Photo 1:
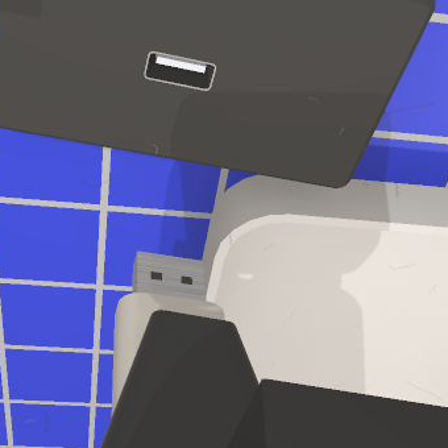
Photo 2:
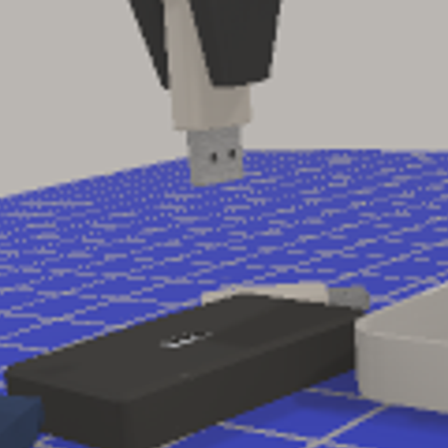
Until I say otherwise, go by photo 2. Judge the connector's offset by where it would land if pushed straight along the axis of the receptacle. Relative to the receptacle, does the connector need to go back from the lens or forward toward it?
Back from the lens, 11 mm.
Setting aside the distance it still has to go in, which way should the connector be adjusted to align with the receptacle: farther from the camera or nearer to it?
Farther
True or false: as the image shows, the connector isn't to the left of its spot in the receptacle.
True
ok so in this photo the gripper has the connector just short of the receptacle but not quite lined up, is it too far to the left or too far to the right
too far to the right
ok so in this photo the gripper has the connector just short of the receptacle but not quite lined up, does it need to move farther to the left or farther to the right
farther to the left
